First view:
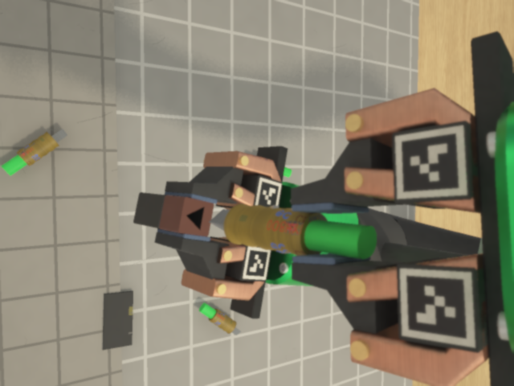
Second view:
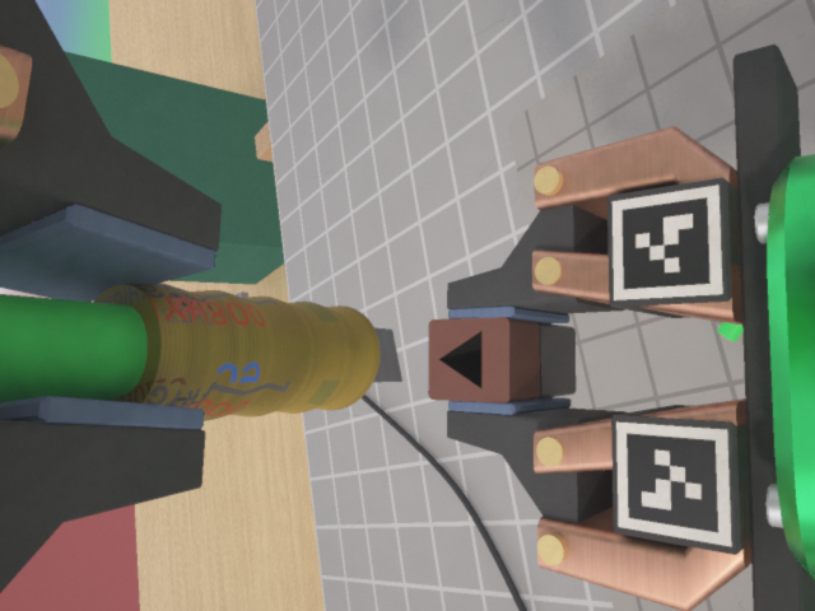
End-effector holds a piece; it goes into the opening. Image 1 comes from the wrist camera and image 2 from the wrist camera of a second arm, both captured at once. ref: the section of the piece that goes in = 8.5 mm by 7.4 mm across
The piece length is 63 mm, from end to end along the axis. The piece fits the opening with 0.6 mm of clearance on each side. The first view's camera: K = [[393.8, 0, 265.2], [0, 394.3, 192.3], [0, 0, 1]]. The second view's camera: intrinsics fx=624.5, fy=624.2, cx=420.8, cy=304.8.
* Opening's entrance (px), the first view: [197, 217]
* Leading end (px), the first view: [218, 220]
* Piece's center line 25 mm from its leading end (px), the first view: [266, 227]
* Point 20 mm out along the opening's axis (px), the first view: [229, 222]
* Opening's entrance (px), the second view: [467, 359]
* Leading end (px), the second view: [386, 358]
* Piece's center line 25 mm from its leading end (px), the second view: [268, 356]
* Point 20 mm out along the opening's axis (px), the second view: [405, 359]
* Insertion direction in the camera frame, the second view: [0.54, 0.08, 0.84]
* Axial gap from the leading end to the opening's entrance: 18.4 mm
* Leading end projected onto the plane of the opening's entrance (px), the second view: [444, 359]
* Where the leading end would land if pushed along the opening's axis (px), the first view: [188, 215]
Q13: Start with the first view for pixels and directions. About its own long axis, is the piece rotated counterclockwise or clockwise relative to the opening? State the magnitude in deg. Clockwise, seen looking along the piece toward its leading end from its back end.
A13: 14° counterclockwise
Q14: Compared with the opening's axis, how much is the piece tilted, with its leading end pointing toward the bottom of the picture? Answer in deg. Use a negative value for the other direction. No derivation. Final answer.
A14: 0
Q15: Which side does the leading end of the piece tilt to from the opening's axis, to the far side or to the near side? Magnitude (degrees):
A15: 1° to the far side
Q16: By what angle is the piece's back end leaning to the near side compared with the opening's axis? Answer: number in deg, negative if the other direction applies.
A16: 1
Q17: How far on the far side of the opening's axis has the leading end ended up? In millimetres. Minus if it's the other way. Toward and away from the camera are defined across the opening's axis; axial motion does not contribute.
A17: -4.8
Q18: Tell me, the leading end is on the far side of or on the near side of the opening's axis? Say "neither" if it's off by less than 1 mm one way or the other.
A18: Near side
